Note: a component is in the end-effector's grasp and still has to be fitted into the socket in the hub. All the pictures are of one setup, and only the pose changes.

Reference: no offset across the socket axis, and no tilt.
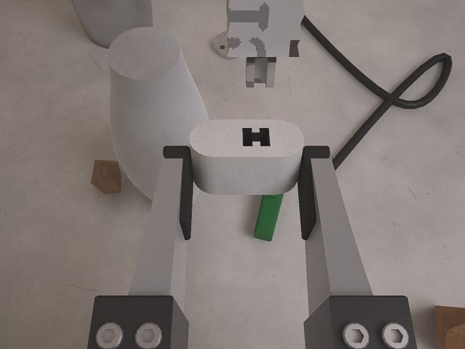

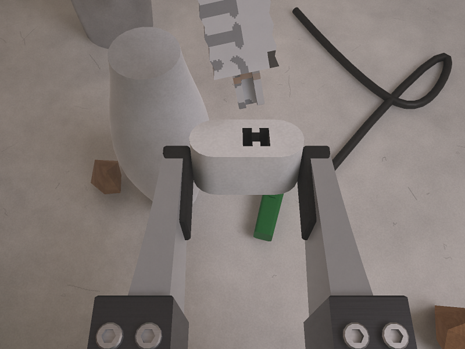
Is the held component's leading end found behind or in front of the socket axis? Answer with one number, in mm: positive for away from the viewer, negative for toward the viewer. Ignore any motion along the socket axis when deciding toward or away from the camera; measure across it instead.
1.5
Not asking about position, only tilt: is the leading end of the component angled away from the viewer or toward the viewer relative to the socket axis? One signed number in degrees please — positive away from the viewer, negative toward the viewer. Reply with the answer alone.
-10.9
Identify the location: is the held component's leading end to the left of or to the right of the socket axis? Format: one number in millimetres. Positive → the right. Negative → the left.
-2.0
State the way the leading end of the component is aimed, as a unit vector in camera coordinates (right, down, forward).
[0.19, 0.79, 0.58]

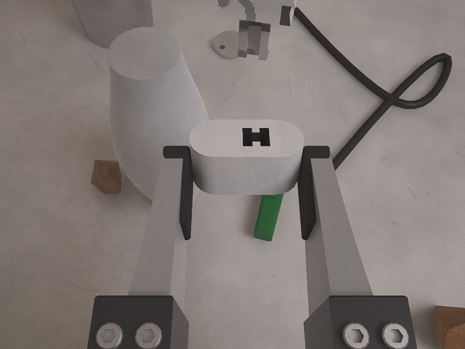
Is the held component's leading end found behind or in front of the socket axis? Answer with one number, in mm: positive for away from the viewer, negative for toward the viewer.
0.1
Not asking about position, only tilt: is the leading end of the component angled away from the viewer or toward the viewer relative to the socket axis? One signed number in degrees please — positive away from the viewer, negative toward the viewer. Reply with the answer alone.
-1.4
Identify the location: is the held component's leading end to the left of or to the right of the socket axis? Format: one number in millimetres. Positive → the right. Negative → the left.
-1.5
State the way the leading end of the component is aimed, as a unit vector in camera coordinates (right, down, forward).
[-0.03, 0.69, 0.73]

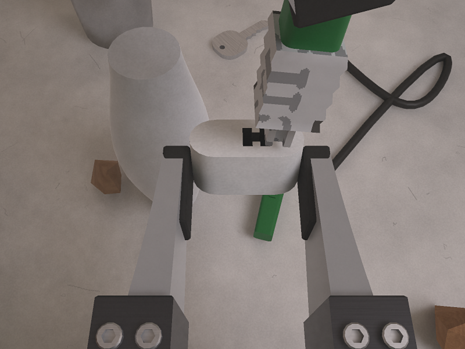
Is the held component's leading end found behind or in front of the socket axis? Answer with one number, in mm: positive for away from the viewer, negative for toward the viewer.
-3.2
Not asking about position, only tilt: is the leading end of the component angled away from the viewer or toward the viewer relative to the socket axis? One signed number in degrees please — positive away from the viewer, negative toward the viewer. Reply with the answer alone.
5.7
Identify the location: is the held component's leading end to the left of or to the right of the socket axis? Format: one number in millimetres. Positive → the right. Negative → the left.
5.7
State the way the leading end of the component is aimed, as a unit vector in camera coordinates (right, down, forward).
[-0.12, 0.58, 0.81]

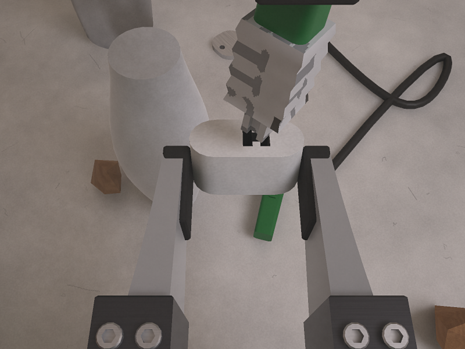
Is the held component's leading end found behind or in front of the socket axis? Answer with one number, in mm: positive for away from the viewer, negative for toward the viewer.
-4.3
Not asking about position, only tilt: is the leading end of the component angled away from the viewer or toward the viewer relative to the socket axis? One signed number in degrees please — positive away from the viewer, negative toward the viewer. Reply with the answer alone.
6.6
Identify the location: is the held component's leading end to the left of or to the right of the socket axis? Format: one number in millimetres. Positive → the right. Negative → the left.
0.4
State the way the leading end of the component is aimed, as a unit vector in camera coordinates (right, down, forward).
[-0.14, 0.57, 0.81]

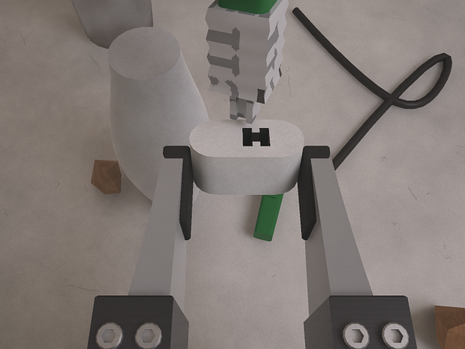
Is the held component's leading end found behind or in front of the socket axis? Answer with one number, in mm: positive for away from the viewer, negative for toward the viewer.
6.2
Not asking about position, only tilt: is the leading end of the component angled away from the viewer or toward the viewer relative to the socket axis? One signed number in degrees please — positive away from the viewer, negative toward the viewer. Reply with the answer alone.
-1.9
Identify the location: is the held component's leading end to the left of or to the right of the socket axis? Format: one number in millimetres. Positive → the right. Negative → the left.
-3.4
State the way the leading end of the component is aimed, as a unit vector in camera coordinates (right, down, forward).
[0.00, 0.70, 0.72]

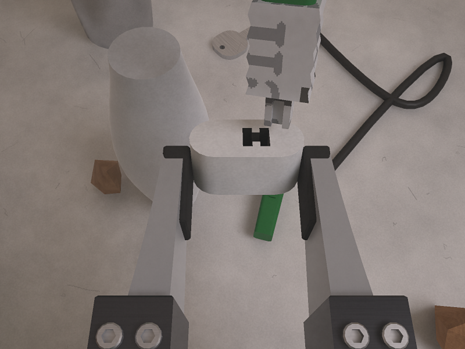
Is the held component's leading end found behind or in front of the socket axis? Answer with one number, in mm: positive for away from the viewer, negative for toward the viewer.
1.1
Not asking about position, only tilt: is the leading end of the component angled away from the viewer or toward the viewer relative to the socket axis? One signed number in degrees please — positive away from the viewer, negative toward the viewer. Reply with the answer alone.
-7.5
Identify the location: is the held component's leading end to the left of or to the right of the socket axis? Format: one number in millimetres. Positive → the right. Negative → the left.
5.8
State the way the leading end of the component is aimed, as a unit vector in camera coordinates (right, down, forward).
[-0.01, 0.76, 0.65]

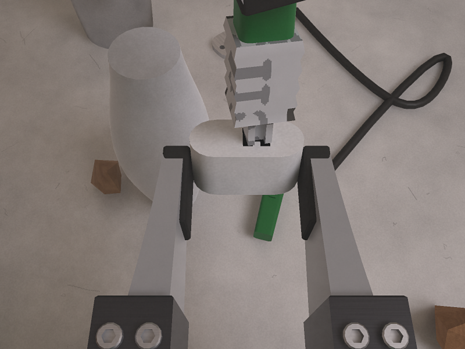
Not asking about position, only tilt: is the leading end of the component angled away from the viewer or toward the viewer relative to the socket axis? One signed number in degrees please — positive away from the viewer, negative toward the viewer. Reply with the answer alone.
0.8
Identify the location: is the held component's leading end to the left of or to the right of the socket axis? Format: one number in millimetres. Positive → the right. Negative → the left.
0.3
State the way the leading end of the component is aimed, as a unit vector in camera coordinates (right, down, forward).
[0.01, 0.66, 0.75]
